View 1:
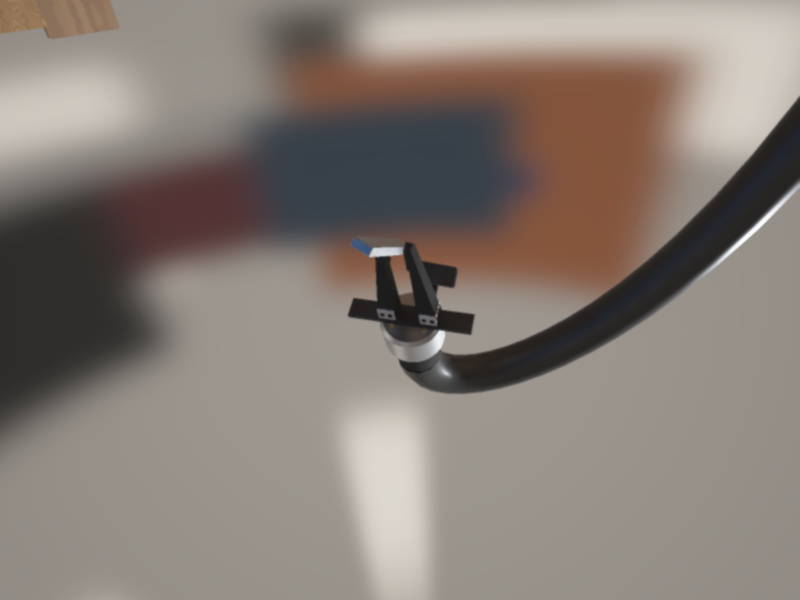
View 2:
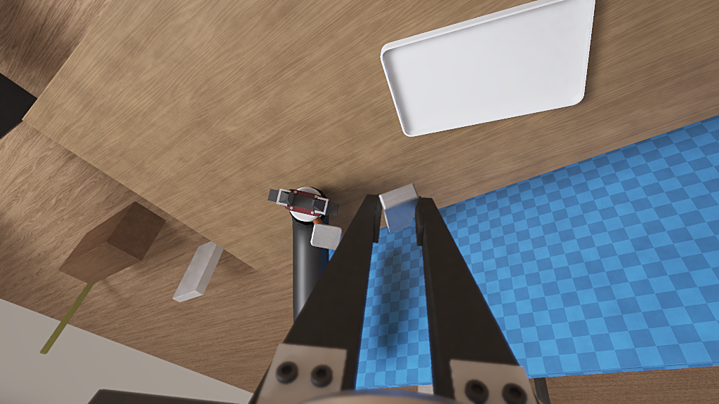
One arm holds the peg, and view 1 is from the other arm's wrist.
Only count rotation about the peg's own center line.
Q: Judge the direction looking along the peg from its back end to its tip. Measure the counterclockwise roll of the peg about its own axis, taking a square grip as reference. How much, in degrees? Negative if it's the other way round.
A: 23

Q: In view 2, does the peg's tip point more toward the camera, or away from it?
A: away
